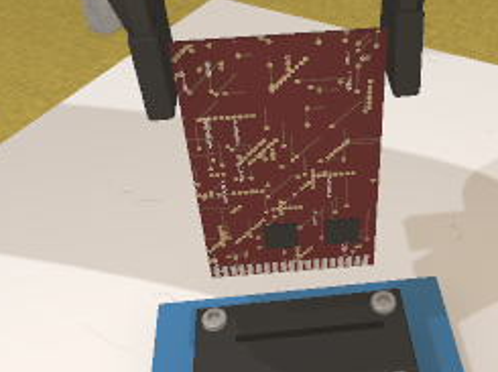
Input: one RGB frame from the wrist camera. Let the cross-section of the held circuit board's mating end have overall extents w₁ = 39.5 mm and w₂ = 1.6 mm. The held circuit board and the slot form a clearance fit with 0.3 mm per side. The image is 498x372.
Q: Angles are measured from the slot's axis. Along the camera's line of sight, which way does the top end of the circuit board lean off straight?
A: Toward the camera
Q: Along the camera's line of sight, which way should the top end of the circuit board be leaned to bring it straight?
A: Away from the camera
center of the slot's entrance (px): x=310, y=331
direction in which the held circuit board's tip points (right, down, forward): [0.03, 0.74, 0.68]
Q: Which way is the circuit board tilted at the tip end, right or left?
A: Left
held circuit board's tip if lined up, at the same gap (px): x=304, y=267
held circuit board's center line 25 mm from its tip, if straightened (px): x=284, y=193
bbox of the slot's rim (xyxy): [235, 320, 384, 342]
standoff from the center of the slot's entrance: 26 mm
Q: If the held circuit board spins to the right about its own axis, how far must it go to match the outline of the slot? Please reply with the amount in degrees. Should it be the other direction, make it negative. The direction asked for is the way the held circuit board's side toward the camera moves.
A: 0.0
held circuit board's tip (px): x=292, y=269
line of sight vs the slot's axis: 36.5°
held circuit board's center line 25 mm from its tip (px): x=288, y=195
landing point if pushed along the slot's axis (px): x=299, y=333
